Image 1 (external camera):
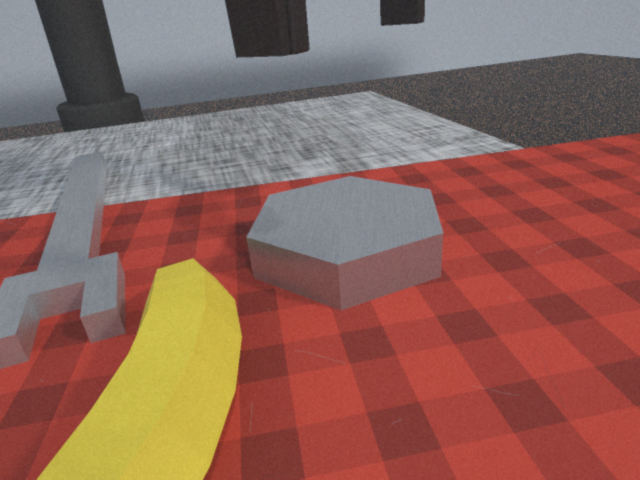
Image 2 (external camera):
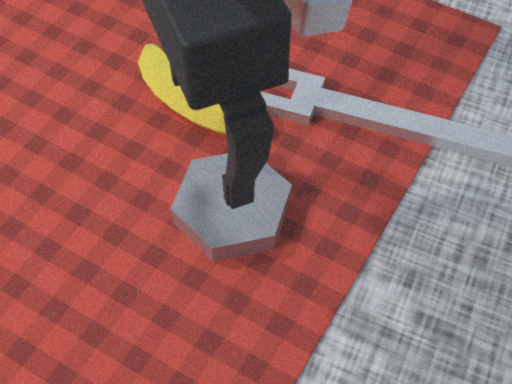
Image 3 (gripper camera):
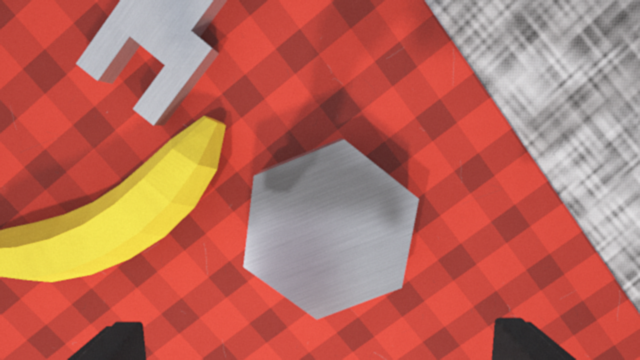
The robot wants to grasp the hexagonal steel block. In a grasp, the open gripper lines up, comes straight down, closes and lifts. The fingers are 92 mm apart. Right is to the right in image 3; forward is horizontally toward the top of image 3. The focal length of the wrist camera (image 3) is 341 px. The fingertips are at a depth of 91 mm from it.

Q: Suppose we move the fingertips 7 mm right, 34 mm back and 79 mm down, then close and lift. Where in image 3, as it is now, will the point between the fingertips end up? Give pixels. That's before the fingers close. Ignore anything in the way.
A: (332, 309)

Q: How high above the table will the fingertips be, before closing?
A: 9 mm

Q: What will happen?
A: It slips out as the fingers close.

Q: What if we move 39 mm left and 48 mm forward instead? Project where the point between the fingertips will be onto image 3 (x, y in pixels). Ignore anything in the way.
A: (161, 171)

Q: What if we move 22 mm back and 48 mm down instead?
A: (318, 321)

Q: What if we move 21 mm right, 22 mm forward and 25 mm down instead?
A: (381, 238)

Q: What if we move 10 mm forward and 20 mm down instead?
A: (319, 279)

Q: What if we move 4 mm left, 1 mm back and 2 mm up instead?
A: (304, 356)

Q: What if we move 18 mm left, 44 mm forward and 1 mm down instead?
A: (248, 184)
